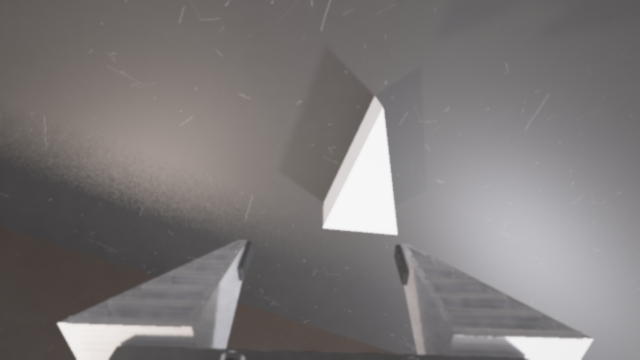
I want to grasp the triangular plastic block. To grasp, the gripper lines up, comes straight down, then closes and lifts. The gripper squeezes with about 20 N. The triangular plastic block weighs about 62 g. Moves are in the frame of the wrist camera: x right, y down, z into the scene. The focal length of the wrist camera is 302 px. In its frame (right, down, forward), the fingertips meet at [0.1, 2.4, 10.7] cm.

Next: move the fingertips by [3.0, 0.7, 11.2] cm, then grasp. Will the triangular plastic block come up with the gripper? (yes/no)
no
